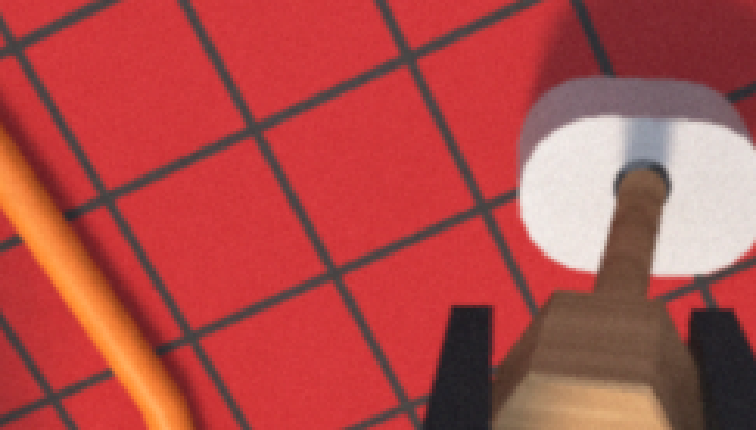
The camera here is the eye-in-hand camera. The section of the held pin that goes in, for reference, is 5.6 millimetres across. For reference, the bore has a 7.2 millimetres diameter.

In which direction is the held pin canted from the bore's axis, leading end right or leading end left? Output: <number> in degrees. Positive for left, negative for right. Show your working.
Leading end at (642, 191)
50 mm back along its center line: (603, 369)
If it were straight, that would be at (689, 372)
The difference has a component of 82.6 px left
At about 10.98 px/mm, that's 82.6 / 10.98 = 7.5 mm
Its rear end leans asin(7.5 / 50) = 9° that way, so its leading end points right
Final answer: -9
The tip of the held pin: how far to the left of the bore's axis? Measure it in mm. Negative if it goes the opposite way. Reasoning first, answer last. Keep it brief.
Leading end at (642, 191), bore at (642, 187)
Gap along the axis ≈ 0.6 mm
Pushed straight in, it lands at (642, 189)
Its miss has a component of 0.6 px left
Scale that way ≈ 8.27 px/mm
Offset = 0.6 / 8.27 = 0.1 mm
Final answer: +0.1
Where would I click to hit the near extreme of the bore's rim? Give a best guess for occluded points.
(634, 160)
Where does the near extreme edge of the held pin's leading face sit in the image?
(636, 169)
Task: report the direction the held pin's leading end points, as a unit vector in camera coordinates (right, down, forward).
[0.15, -0.42, 0.90]
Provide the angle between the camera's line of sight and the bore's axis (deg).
20°
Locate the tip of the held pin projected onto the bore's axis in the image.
(642, 189)
